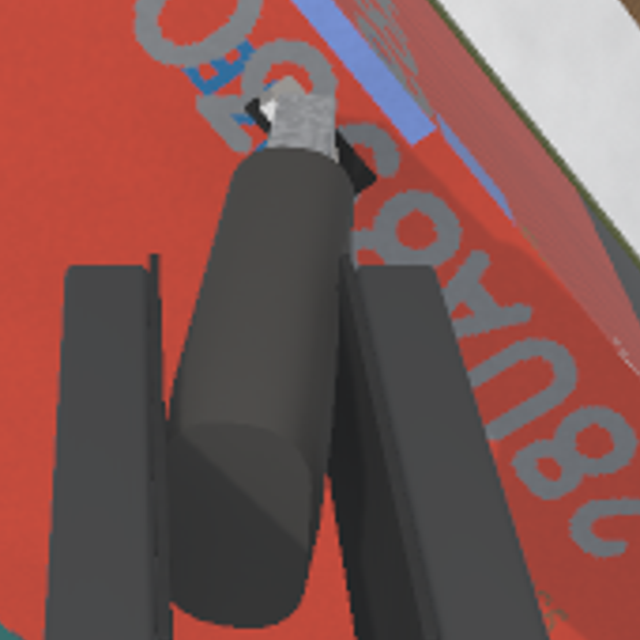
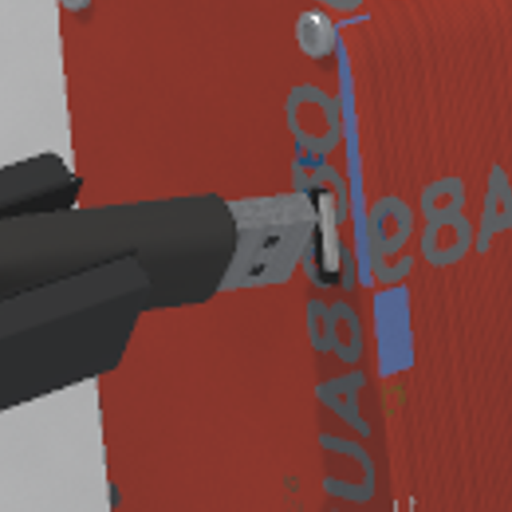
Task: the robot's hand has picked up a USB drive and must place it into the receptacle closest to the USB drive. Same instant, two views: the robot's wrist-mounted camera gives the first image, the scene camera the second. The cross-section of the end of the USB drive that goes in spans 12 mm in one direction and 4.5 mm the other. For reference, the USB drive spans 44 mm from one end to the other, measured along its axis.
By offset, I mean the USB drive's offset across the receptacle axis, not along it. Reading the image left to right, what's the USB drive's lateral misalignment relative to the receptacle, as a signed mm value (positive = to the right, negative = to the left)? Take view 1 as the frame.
-0.8 mm

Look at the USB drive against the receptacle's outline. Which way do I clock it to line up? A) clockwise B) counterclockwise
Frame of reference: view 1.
B

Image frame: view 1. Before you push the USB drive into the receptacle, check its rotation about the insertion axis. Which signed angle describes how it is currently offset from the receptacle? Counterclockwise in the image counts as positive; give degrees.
-39°

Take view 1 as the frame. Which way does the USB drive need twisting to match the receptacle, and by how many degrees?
Counterclockwise, 39°

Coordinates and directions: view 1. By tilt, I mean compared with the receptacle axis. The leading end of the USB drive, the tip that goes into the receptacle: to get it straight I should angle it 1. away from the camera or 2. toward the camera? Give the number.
2

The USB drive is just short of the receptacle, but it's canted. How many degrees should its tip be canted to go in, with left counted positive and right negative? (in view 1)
+9°

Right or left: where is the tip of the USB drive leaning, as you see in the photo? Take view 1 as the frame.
right
